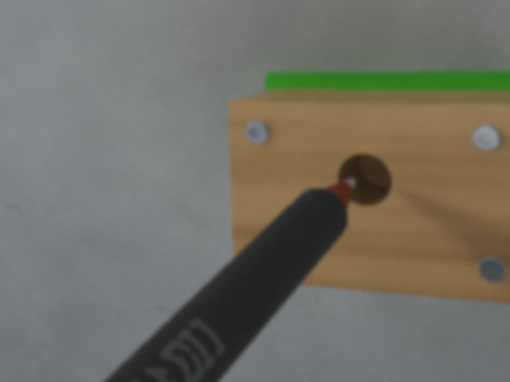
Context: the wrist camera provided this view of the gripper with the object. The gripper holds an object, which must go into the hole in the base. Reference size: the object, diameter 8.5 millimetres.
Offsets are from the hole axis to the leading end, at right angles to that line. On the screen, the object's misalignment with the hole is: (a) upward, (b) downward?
(a) upward
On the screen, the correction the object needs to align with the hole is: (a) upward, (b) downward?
(b) downward
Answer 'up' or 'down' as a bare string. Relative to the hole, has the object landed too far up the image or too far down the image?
up
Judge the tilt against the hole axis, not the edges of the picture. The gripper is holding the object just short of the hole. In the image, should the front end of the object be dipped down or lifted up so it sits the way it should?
down
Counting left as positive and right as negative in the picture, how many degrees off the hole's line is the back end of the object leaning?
6°
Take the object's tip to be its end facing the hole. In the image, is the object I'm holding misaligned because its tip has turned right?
Yes
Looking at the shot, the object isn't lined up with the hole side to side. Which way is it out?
Left
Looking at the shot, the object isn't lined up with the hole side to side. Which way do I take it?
Right
